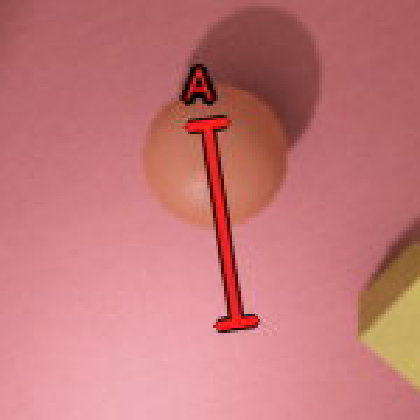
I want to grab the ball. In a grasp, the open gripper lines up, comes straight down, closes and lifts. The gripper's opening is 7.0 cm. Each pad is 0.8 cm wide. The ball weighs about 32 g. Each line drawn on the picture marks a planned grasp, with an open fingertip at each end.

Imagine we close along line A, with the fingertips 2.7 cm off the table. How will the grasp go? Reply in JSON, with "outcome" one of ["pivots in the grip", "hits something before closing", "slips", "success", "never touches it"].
{"outcome": "hits something before closing"}
